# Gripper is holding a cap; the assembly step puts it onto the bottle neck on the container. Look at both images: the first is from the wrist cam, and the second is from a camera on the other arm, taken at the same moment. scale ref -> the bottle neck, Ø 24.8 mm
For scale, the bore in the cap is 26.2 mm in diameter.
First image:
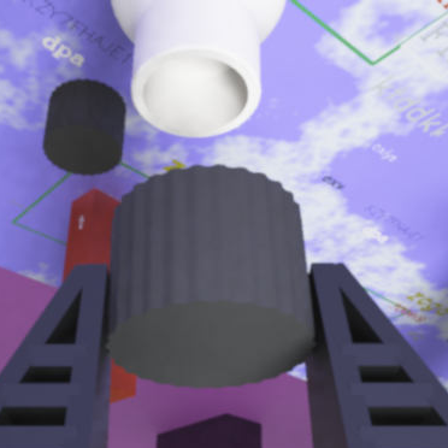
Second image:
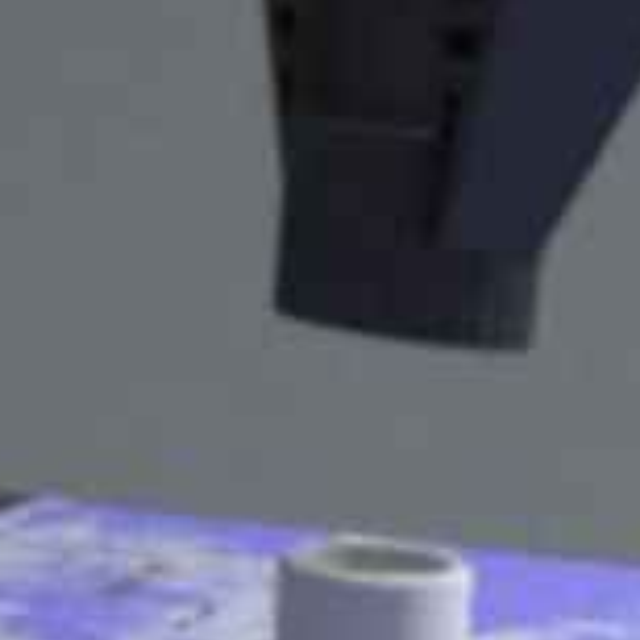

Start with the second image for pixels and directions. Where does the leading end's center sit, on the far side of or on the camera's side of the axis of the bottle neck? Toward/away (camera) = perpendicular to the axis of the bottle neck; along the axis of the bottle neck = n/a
Camera's side
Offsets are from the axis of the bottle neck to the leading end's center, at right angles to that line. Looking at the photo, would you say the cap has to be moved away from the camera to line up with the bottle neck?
Yes
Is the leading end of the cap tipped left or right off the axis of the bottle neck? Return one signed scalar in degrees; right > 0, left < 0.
-2.7
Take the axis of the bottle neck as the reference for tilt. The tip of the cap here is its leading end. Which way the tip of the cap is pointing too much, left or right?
It points too much to the left.
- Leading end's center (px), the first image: (206, 225)
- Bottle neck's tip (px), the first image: (195, 96)
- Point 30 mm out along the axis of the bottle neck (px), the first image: (192, 228)
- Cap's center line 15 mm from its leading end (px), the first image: (208, 302)
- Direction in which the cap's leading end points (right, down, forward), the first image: [0.01, -0.87, 0.49]
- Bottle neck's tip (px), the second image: (375, 559)
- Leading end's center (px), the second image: (403, 329)
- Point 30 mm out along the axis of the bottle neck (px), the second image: (386, 326)
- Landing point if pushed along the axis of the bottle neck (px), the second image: (392, 563)
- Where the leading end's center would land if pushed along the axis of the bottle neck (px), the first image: (207, 92)
